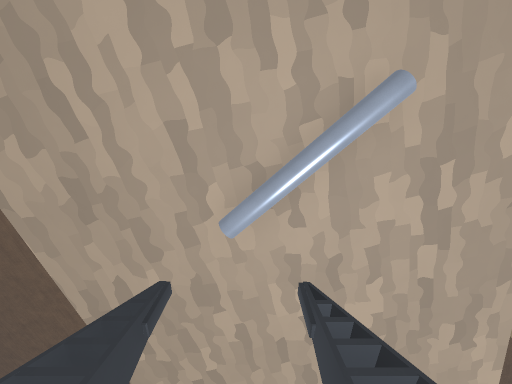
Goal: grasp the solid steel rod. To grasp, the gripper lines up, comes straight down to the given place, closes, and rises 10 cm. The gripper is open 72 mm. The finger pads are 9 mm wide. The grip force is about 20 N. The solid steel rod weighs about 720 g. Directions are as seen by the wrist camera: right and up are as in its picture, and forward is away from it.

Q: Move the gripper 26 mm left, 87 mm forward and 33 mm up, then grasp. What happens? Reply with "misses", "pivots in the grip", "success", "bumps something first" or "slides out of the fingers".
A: bumps something first

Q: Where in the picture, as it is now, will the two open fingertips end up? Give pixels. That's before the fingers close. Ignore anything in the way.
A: (184, 212) and (253, 212)

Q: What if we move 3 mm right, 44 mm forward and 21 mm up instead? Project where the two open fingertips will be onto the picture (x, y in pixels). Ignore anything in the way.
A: (200, 233) and (288, 234)

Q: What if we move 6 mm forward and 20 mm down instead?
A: (176, 315) and (295, 316)

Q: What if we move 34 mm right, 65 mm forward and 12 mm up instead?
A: (240, 237) and (318, 238)

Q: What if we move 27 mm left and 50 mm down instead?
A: (124, 374) and (251, 374)

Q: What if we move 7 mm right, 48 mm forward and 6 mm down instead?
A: (207, 264) and (293, 265)

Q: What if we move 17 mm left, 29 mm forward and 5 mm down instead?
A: (166, 273) and (265, 274)
